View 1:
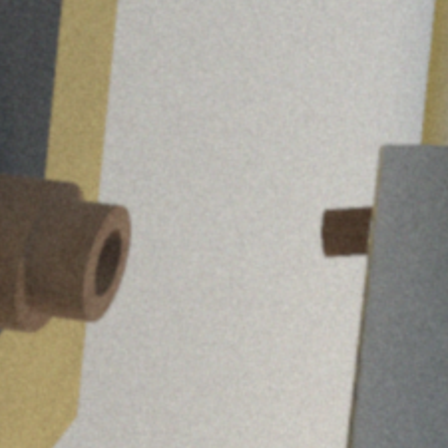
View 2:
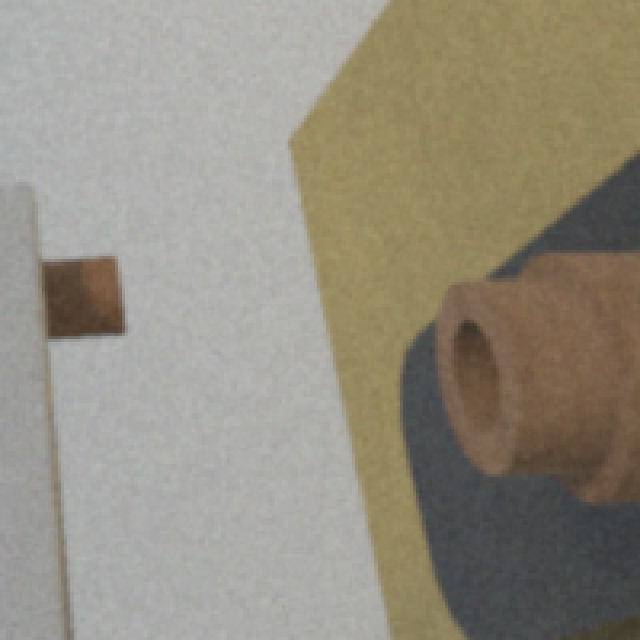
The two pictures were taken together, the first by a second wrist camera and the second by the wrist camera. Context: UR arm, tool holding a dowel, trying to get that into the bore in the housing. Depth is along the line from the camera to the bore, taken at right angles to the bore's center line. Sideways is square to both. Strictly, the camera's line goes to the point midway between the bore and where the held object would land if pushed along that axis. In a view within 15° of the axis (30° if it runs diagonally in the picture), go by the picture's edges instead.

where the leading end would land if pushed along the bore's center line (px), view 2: (432, 291)
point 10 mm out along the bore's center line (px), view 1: (185, 272)
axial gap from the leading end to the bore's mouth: 26 mm
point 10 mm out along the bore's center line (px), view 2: (350, 377)
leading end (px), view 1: (326, 233)

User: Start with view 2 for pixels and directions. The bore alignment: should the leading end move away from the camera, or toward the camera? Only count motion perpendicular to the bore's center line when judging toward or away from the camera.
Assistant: toward

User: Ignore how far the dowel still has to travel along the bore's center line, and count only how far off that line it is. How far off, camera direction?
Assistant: 6 mm too far from the camera.
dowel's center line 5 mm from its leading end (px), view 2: (59, 299)
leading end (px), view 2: (120, 294)
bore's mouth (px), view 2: (475, 375)
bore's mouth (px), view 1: (108, 262)

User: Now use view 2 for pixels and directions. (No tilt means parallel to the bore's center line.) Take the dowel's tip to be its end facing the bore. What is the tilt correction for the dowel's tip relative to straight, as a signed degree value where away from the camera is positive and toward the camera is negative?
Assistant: +10°

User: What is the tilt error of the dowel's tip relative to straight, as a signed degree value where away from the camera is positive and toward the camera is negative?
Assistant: -10°
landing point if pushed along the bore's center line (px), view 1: (135, 209)

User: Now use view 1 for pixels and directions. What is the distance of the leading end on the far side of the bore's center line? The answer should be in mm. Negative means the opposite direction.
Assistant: 5

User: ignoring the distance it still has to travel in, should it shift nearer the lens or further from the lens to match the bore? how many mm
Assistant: nearer the lens, 5 mm
